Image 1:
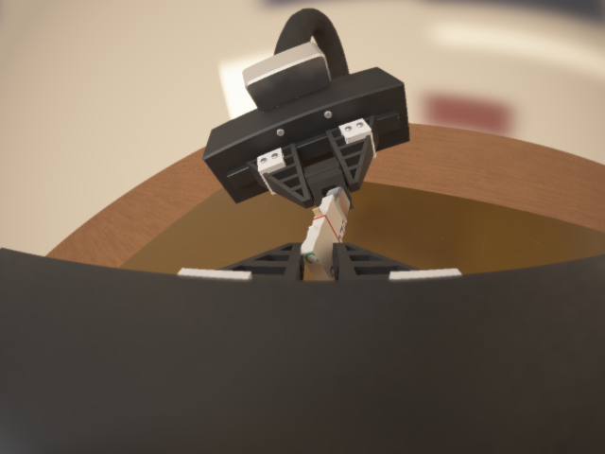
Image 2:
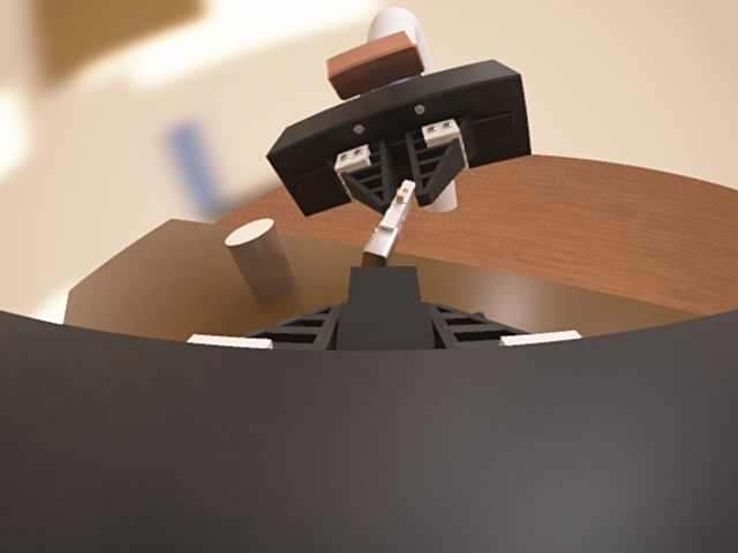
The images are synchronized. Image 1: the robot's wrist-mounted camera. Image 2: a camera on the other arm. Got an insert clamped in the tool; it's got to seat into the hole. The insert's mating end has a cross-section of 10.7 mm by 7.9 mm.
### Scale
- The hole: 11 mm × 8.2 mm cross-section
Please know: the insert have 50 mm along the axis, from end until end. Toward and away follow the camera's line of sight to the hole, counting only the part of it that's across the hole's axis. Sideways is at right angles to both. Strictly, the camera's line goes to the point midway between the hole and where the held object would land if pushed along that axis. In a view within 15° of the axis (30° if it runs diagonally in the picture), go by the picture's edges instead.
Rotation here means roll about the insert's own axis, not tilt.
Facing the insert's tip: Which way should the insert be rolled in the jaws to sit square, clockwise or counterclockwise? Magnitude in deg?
28° counterclockwise
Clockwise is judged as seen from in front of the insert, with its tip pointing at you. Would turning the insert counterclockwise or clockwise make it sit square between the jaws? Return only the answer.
Counterclockwise
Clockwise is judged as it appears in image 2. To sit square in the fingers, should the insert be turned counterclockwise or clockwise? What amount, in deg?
28° counterclockwise
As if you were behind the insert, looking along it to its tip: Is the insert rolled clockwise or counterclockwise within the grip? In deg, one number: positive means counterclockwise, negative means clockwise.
28
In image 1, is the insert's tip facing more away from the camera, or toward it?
Away
